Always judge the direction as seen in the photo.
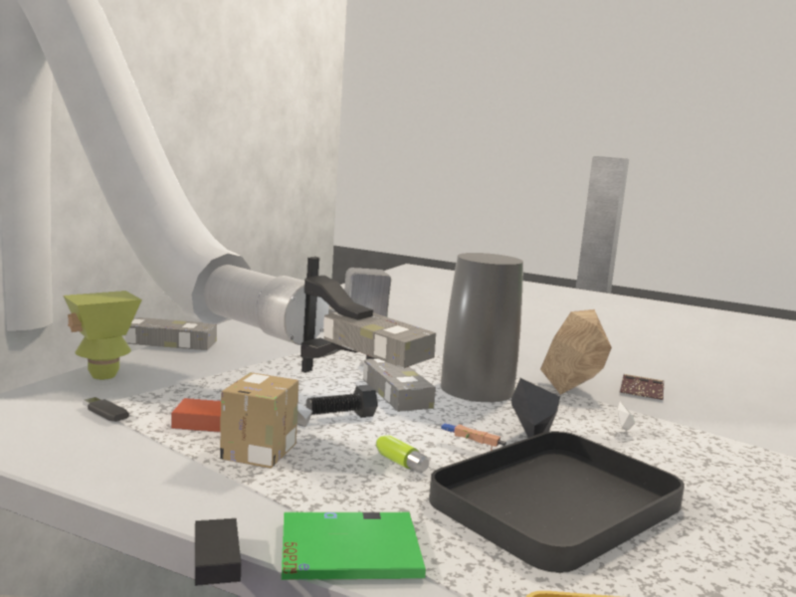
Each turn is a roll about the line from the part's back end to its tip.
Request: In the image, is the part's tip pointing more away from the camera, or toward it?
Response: toward
